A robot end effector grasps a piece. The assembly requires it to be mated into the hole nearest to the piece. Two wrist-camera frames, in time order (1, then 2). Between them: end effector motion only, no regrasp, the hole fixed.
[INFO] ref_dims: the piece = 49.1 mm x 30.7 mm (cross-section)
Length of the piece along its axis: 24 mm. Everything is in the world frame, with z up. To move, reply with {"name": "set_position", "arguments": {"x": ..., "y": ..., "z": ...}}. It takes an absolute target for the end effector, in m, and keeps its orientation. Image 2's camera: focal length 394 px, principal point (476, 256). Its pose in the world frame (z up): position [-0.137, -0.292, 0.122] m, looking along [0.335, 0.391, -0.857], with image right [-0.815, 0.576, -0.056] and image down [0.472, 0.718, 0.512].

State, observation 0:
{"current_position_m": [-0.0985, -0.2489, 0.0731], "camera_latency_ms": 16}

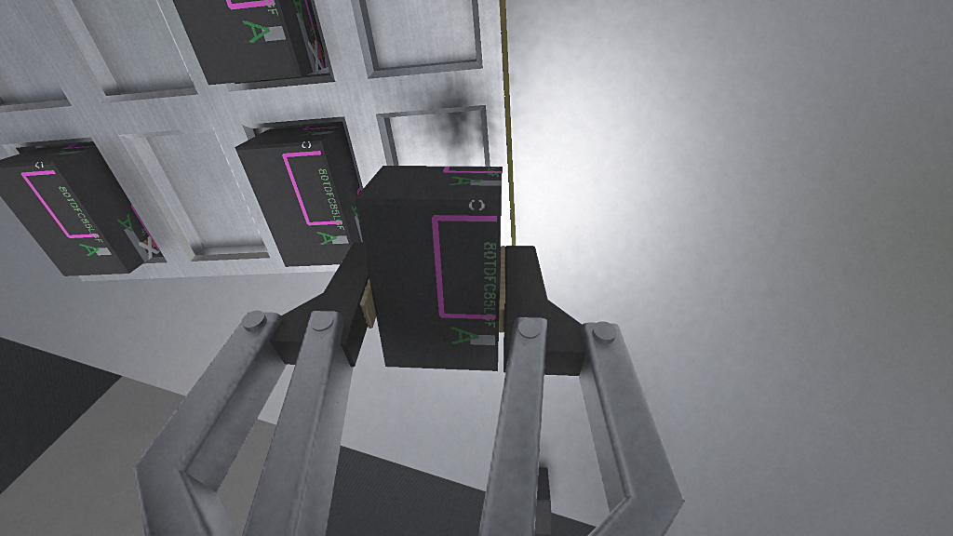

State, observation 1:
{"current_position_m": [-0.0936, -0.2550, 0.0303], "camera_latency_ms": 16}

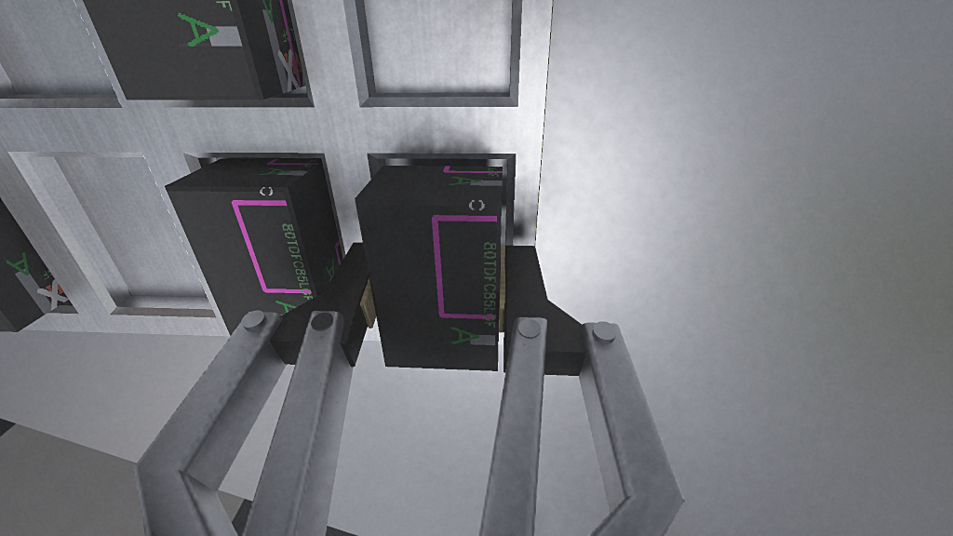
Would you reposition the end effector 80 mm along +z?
{"name": "set_position", "arguments": {"x": -0.0936, "y": -0.2550, "z": 0.1103}}
